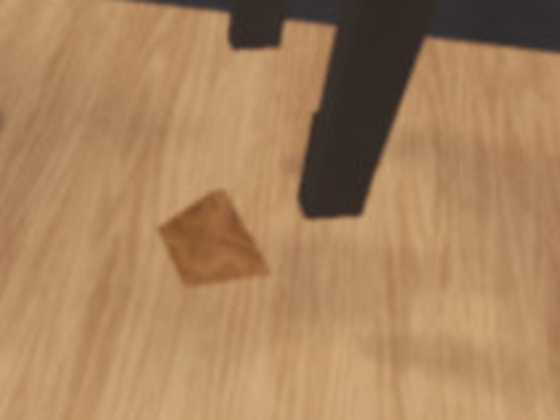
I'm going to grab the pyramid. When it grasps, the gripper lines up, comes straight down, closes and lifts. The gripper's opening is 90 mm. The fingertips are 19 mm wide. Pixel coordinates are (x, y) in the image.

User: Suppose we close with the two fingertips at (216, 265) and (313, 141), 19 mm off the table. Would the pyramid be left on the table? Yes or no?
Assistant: Yes
